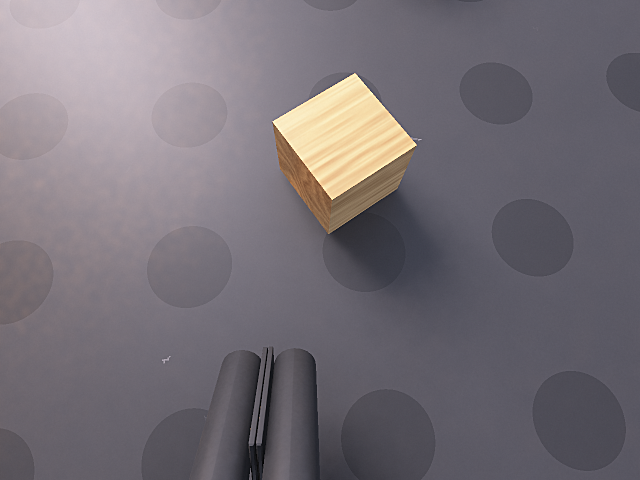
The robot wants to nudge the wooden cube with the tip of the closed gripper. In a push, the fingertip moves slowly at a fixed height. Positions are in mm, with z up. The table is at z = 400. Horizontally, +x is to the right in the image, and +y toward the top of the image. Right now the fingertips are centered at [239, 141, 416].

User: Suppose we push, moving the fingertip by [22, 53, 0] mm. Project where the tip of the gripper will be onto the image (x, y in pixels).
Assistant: [358, 159]

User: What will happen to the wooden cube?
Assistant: It slides, and turns counterclockwise by about 20° (seen from above).

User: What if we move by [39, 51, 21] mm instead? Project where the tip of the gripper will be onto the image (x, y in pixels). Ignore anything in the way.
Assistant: [448, 120]

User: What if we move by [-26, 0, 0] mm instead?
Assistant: [154, 364]

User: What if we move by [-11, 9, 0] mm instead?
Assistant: [225, 324]
